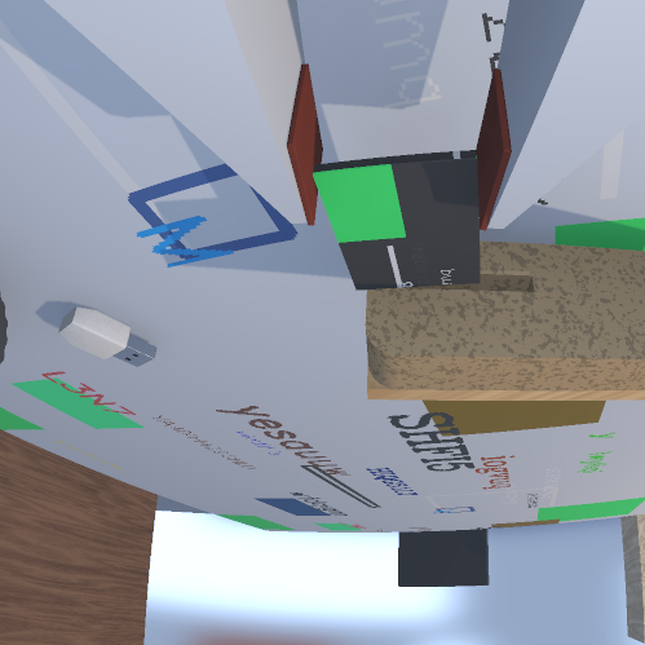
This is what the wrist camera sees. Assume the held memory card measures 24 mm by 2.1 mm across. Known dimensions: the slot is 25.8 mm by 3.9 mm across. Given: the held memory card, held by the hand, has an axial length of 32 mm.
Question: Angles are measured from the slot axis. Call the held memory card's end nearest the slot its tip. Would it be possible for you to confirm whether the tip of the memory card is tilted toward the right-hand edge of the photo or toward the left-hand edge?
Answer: It is tilted toward the right-hand edge.

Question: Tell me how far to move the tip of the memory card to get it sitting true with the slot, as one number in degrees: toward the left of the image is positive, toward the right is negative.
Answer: 9°

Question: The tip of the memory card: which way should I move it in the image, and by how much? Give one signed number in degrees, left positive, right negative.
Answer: 9°

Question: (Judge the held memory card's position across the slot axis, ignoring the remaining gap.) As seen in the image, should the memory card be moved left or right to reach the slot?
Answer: Right

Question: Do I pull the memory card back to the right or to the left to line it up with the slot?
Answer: right

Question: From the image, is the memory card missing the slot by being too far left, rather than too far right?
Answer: Yes

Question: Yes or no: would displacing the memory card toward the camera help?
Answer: No

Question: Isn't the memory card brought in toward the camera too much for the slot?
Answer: Yes

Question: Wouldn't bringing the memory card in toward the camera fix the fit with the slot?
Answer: No
